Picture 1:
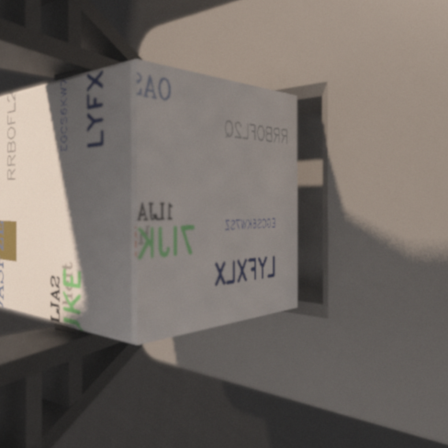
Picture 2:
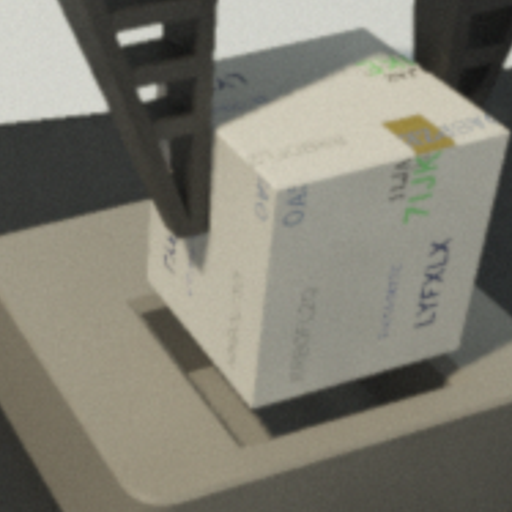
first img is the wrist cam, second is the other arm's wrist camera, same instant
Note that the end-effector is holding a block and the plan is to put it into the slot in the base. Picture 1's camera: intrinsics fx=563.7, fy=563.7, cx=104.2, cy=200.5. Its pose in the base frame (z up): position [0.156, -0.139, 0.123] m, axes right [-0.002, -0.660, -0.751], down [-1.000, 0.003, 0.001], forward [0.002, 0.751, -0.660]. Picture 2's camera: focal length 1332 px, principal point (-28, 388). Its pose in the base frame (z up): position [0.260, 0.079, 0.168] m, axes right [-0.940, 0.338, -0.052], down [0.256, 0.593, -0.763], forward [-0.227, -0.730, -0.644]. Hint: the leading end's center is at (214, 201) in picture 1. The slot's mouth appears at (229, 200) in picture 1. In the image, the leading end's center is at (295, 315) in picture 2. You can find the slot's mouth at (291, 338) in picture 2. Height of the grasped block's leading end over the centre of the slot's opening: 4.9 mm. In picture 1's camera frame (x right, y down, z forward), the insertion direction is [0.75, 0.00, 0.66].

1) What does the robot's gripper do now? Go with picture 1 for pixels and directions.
It's lined up and straight, so guide it straight in.
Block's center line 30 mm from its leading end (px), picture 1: (98, 202)
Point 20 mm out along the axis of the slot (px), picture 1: (162, 200)
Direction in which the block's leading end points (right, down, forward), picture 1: [0.75, 0.00, 0.66]
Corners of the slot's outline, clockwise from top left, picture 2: (140, 304), (329, 254), (455, 375), (245, 437)
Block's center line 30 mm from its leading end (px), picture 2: (317, 156)
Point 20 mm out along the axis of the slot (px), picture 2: (304, 238)
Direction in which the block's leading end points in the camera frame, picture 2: [0.05, 0.76, 0.65]
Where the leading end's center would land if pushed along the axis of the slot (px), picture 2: (292, 338)
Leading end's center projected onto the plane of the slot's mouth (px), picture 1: (229, 201)

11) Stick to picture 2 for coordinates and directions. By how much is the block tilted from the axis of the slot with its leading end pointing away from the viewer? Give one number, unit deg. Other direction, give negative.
0

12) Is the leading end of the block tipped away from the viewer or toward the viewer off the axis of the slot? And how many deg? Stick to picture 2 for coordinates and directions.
0°
